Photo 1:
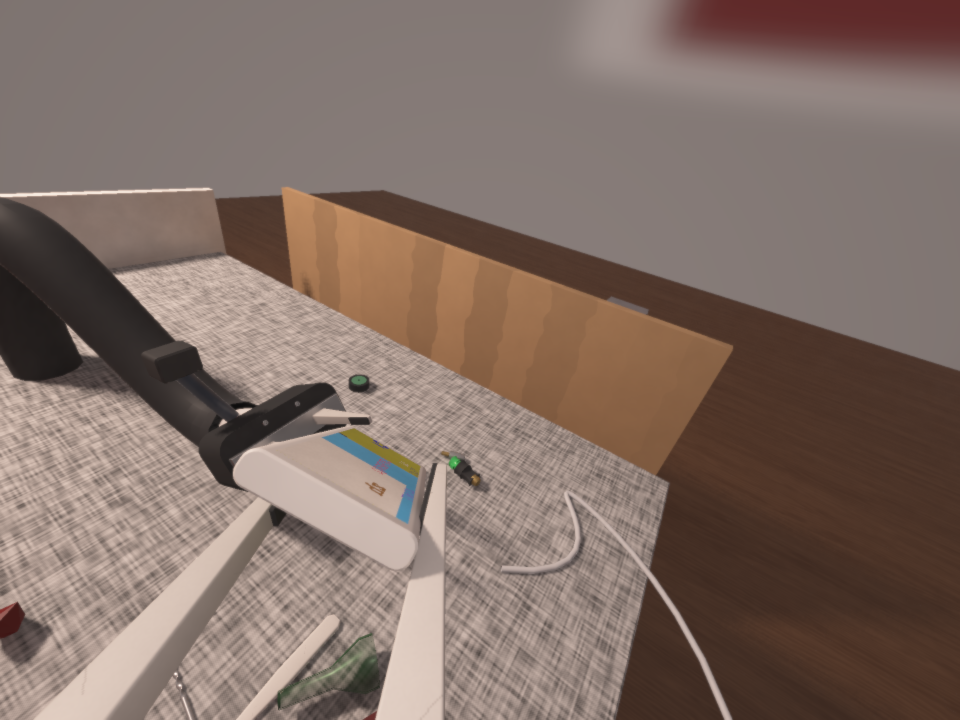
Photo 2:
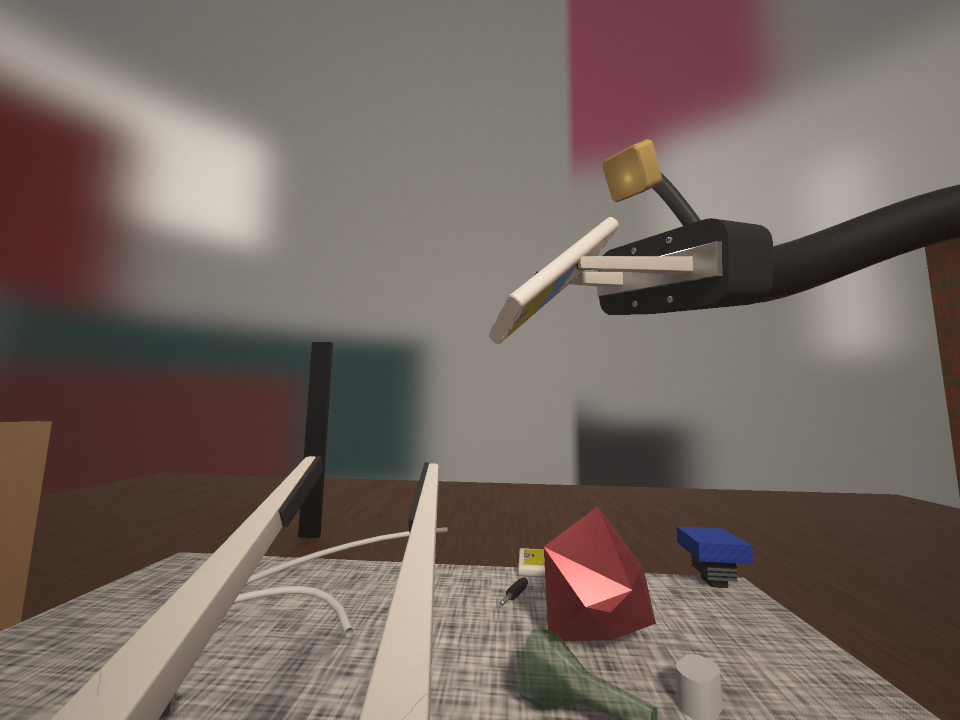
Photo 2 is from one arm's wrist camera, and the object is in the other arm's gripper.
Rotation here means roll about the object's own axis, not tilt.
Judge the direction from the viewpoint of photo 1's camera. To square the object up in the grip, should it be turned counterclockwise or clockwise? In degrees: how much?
27° counterclockwise
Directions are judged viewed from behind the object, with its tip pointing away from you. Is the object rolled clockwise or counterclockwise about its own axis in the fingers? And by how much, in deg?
27° clockwise
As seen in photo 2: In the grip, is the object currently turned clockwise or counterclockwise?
counterclockwise
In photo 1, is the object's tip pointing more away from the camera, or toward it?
away
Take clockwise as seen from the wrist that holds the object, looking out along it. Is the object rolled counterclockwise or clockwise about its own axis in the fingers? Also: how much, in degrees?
27° clockwise
